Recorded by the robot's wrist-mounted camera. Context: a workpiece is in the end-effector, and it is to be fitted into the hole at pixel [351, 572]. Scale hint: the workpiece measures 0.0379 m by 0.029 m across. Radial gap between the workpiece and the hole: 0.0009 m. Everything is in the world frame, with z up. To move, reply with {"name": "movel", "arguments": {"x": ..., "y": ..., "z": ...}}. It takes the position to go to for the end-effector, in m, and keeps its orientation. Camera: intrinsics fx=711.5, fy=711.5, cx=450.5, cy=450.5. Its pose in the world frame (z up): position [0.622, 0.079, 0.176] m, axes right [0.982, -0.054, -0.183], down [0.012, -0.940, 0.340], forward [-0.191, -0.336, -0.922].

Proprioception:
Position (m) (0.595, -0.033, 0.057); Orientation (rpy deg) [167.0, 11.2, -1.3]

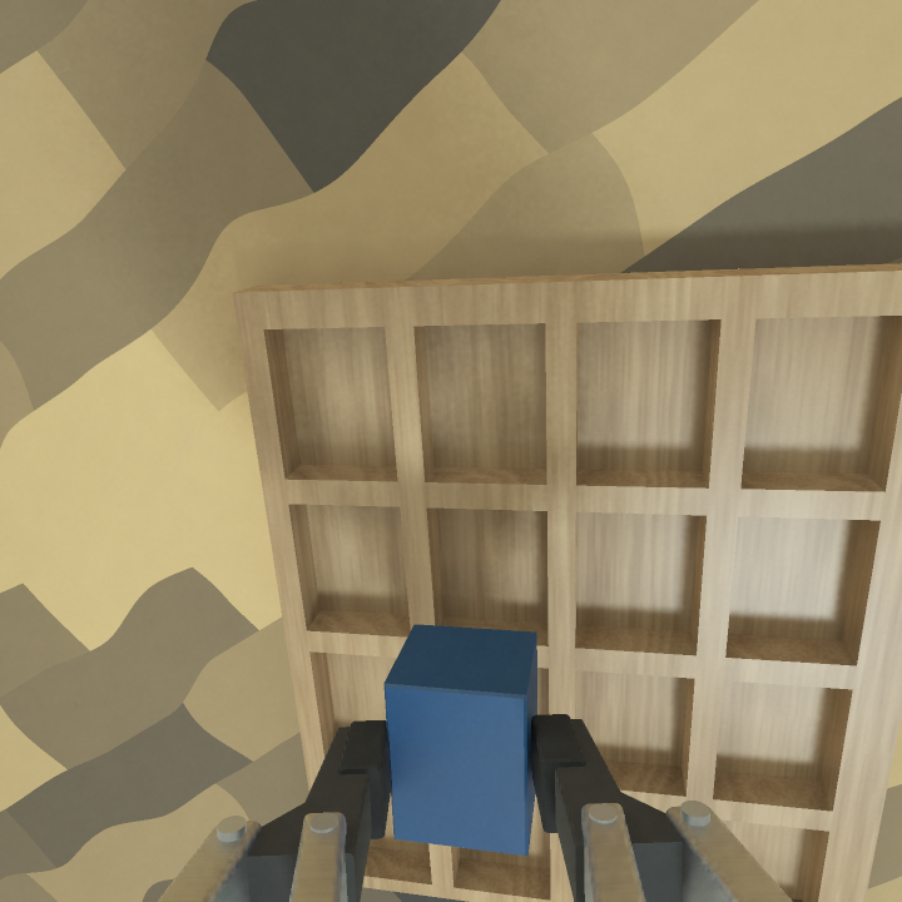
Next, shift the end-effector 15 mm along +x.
{"name": "movel", "arguments": {"x": 0.610, "y": -0.033, "z": 0.057}}
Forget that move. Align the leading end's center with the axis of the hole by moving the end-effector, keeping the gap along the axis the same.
{"name": "movel", "arguments": {"x": 0.557, "y": -0.014, "z": 0.057}}
